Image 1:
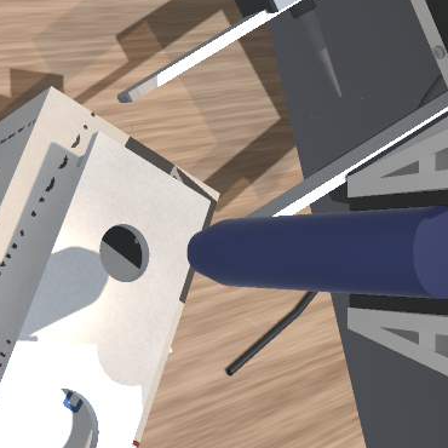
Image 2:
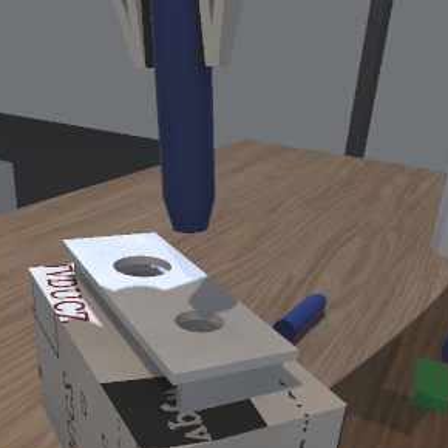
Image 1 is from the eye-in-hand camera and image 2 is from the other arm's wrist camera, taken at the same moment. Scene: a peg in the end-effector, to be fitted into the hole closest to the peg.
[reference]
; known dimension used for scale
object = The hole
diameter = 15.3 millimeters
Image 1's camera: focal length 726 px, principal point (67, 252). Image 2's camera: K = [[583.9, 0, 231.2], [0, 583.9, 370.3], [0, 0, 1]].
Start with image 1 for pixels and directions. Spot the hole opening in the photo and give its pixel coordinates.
(124, 253)
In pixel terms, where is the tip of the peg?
(204, 252)
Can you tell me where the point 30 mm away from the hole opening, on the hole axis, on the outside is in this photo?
(197, 238)
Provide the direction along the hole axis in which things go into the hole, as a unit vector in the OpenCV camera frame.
[-0.47, 0.11, 0.88]
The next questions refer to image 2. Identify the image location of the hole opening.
(199, 321)
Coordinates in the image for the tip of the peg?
(190, 228)
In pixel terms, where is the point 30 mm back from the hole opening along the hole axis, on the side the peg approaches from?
(205, 225)
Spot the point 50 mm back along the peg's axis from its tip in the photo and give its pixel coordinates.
(181, 22)
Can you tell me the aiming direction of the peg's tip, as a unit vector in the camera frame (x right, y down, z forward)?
[0.01, 0.89, 0.46]
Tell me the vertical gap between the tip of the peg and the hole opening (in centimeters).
2.9 cm
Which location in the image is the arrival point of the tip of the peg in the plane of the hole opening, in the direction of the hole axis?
(186, 320)
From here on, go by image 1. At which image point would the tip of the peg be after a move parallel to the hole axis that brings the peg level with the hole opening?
(134, 264)
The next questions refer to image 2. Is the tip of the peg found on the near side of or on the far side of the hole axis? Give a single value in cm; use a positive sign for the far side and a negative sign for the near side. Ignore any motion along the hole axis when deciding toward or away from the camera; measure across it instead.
0.0
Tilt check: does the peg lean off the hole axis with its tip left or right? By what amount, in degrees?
right, 5.3°
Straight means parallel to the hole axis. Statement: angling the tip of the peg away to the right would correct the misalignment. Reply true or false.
false
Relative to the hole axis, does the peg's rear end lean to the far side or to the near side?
far side
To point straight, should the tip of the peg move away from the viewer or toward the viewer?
away
